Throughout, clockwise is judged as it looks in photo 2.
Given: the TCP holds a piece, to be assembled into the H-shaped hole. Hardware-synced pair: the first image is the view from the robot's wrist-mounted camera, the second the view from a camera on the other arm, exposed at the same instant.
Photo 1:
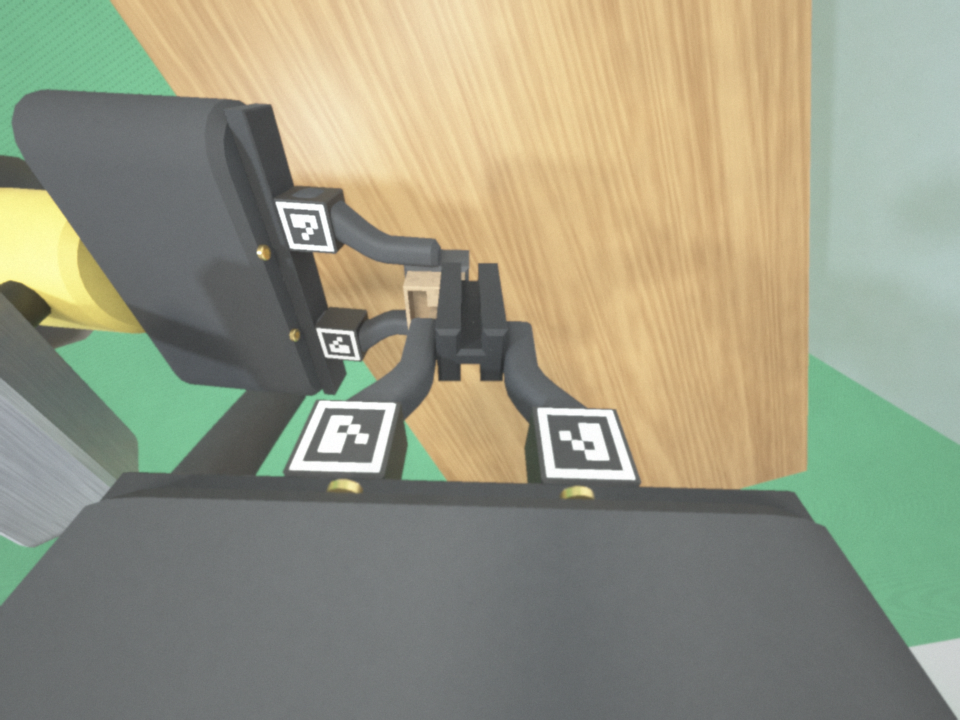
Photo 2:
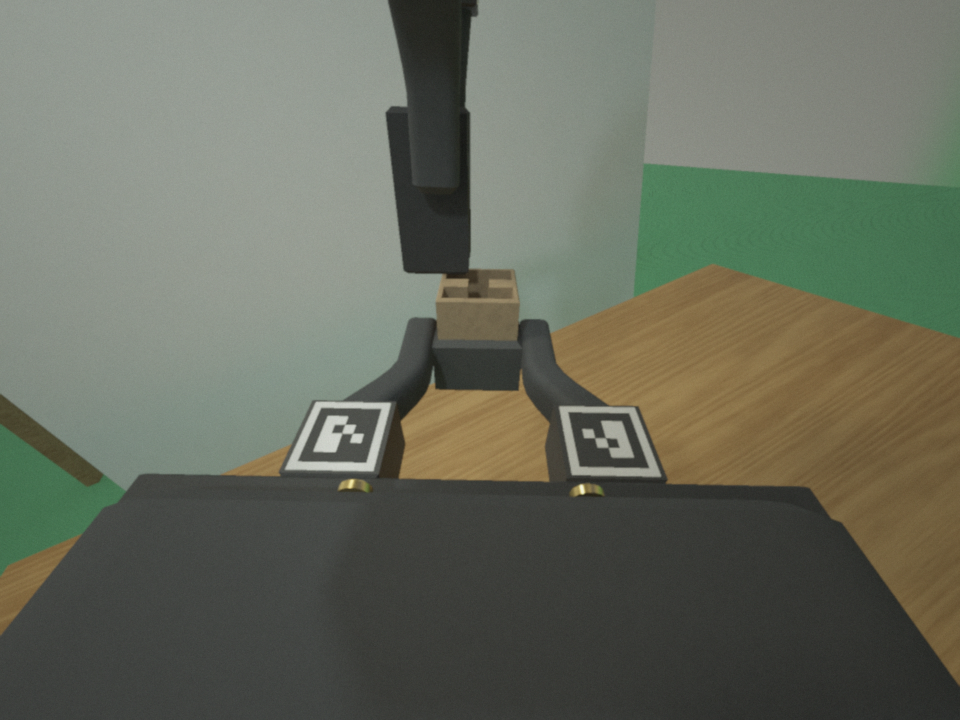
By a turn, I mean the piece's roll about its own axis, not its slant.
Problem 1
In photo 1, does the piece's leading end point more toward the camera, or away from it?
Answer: away
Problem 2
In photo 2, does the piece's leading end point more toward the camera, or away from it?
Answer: away
